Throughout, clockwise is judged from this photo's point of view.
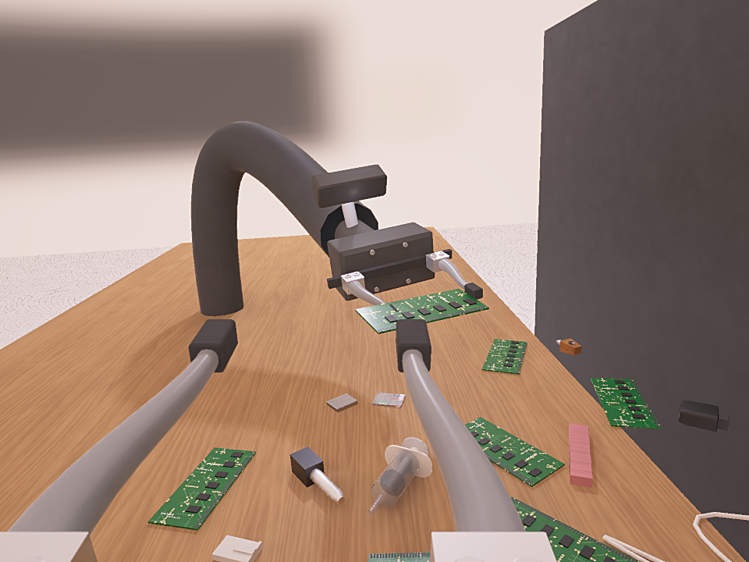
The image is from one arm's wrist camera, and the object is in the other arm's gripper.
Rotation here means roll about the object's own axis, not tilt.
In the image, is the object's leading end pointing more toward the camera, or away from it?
Toward
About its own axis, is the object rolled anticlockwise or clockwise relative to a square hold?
Clockwise
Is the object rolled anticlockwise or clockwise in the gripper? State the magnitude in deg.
Clockwise, 5.7 degrees
